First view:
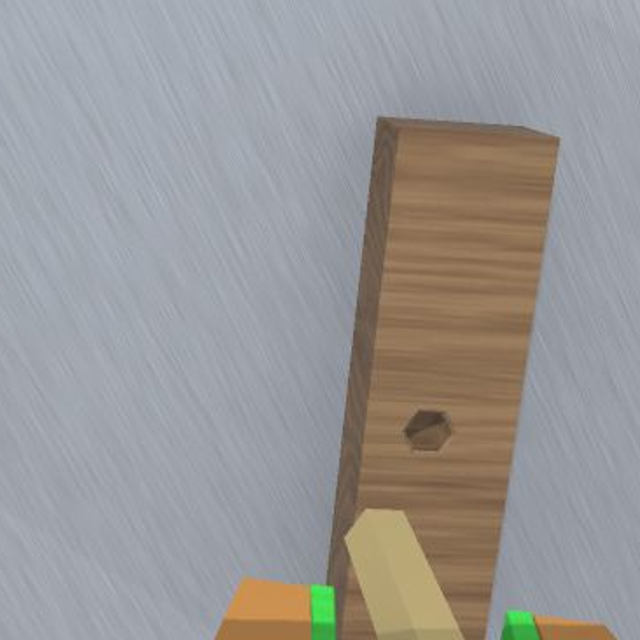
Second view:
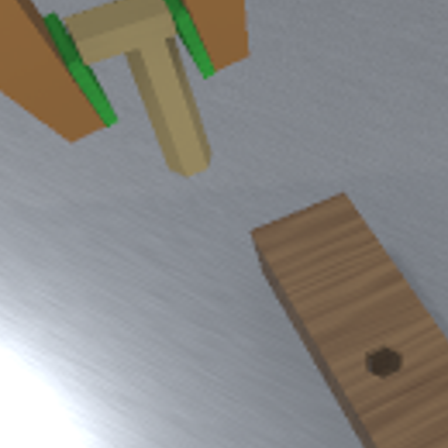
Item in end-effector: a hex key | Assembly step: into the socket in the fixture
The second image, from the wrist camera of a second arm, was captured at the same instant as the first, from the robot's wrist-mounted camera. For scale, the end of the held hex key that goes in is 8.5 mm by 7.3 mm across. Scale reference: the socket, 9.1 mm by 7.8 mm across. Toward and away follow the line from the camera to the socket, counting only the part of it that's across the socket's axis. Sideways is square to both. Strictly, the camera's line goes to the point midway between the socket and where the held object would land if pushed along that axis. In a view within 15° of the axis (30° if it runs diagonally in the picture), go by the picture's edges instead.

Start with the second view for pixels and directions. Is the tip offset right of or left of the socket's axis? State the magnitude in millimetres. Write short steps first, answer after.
Tip at (191, 163), socket at (384, 361)
Gap along the axis ≈ 64.2 mm
Pushed straight in, it lands at (260, 357)
Its miss has a component of 119.6 px left
Scale that way ≈ 4.16 px/mm
Offset = 119.6 / 4.16 = 28.7 mm
Answer: left, 28.7 mm
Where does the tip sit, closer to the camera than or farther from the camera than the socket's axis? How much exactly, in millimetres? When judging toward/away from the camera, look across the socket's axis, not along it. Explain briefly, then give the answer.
The second view: tip at (191, 163), socket at (384, 361)
The first view: tip at (379, 536), socket at (429, 433)
Let g be the gap along the axis, d the offset away from the second view's camera, and s the offset to the right in the second view
s ≈ -28.7 mm
In the second view it looks 41.8 mm out along the axis: 0.57 g + 0.82 d + 0.1 s = 41.8
In the first view it looks 6.9 mm out along the axis: 0.49 g - 0.56 d + 0.66 s = 6.9
Solving: g = 64.1 mm, d = 9.9 mm
Answer: farther, 9.9 mm
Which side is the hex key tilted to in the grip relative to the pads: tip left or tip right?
left
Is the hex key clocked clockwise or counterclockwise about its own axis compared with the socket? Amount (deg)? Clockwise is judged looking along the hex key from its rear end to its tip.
0°
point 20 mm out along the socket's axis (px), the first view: (463, 486)
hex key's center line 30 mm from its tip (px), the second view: (141, 23)
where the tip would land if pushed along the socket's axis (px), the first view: (300, 342)
